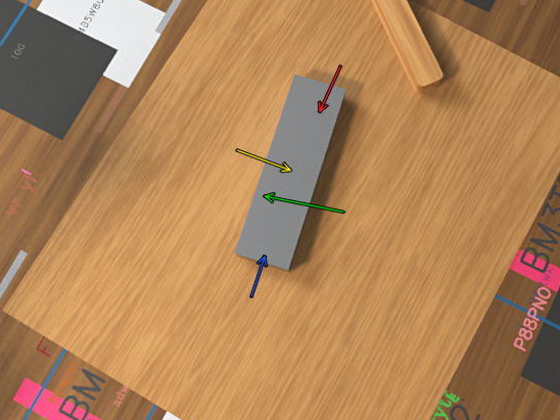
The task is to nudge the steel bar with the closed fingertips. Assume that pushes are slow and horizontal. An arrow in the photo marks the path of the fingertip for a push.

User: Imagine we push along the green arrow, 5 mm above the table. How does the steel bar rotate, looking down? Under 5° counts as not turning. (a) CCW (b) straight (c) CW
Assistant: c
